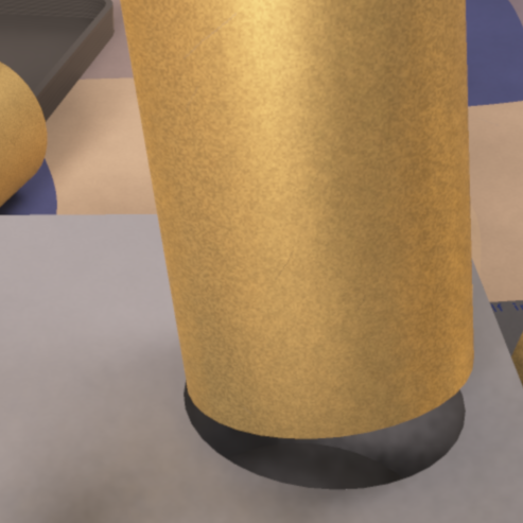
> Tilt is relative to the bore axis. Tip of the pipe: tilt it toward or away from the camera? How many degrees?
Away, 8°

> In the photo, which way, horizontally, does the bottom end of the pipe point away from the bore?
Right

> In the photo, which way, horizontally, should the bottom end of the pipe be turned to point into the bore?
Left

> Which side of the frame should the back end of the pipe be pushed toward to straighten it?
Right
